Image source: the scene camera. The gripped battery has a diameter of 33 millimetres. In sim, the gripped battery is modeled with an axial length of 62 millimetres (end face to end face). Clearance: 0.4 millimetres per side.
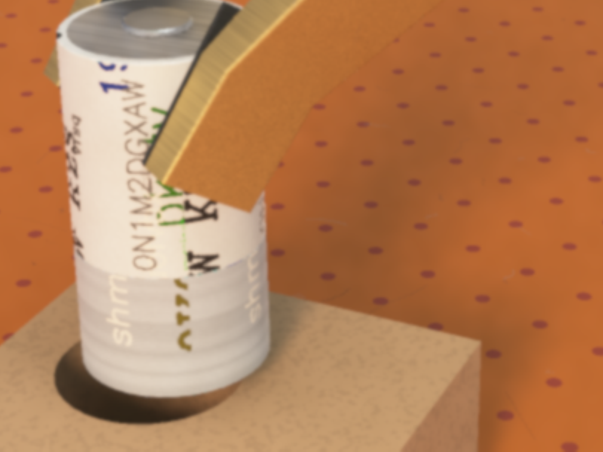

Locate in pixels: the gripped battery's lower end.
[176, 349]

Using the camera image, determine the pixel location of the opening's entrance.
[150, 369]

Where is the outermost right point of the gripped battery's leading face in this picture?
[269, 341]

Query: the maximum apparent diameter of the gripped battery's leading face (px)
187

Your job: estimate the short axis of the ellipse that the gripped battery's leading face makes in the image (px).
93

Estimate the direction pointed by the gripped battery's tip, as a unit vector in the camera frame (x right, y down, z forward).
[0.00, 0.92, 0.38]

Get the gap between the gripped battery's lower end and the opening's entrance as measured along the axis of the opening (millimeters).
3.4

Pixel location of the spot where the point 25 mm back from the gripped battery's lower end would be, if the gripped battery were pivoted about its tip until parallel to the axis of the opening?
[171, 224]

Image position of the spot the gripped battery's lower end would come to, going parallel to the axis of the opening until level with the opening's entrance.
[177, 365]

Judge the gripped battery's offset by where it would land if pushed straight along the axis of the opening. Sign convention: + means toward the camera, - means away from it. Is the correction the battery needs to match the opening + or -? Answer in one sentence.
The correction is +.

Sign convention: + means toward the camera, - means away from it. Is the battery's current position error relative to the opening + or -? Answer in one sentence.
The error is -.

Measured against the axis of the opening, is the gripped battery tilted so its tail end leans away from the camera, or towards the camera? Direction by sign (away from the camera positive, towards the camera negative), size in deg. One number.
+2
